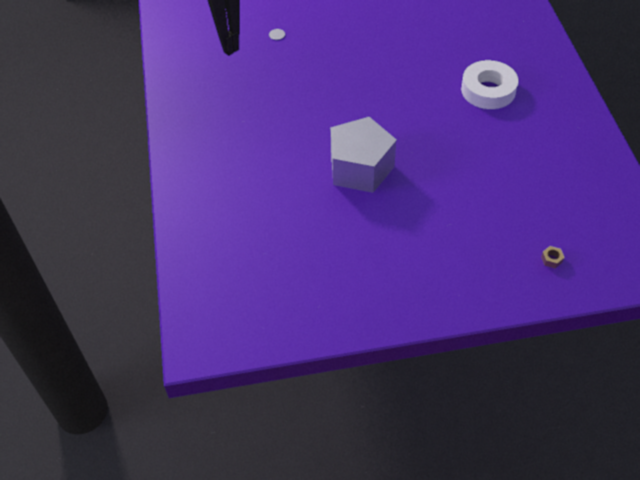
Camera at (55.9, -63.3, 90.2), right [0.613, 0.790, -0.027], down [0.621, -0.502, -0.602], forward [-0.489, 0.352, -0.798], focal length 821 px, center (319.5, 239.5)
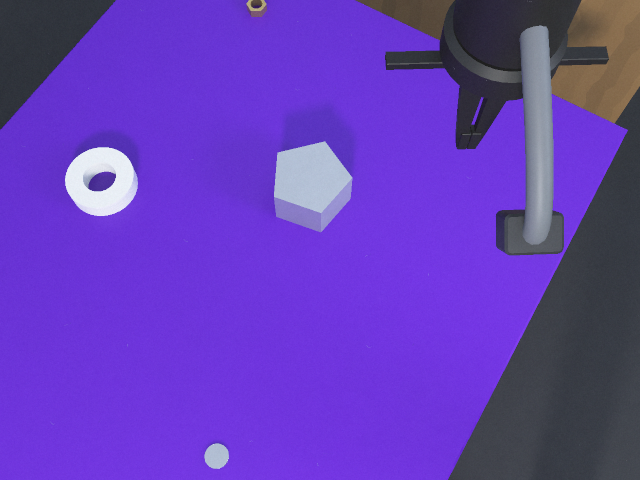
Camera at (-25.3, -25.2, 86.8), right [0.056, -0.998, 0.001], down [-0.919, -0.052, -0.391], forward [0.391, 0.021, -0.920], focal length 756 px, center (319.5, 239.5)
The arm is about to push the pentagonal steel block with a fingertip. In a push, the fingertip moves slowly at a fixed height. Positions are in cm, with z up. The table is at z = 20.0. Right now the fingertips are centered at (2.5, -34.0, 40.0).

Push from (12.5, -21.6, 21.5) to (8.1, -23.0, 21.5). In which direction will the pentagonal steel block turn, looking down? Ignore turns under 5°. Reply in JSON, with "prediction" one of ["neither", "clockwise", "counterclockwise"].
{"prediction": "clockwise"}
